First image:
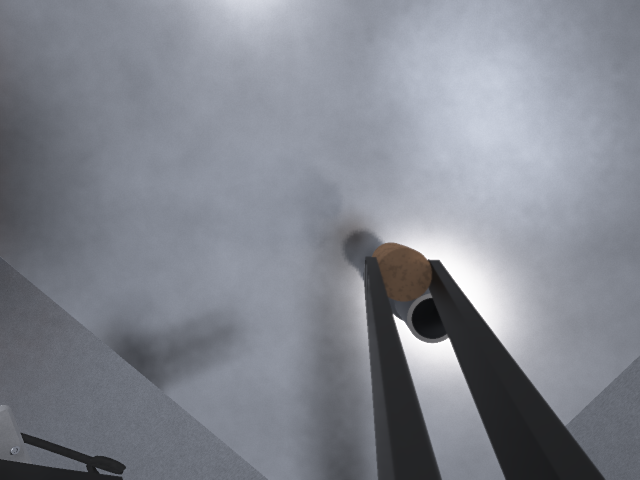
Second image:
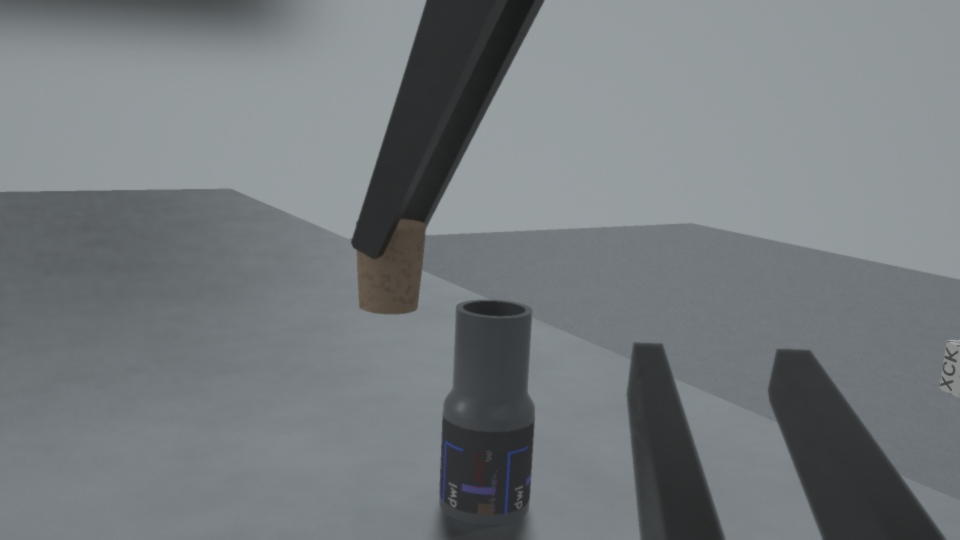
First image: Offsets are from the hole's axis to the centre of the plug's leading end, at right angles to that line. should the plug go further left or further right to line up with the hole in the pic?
further right
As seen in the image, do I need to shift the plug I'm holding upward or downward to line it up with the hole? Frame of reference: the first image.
downward
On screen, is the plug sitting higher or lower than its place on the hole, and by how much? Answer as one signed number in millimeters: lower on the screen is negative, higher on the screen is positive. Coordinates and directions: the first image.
+31 mm
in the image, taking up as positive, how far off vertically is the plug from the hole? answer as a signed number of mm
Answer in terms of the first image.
+31 mm
